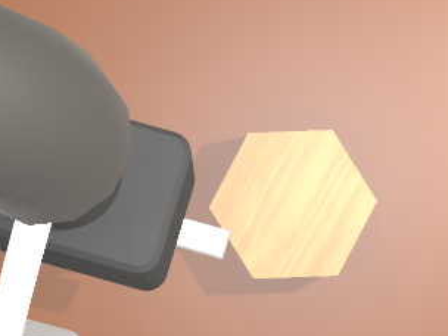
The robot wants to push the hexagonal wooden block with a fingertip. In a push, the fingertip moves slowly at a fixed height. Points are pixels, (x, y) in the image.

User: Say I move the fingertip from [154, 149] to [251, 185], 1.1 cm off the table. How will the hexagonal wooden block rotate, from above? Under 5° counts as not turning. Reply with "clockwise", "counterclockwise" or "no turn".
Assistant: no turn
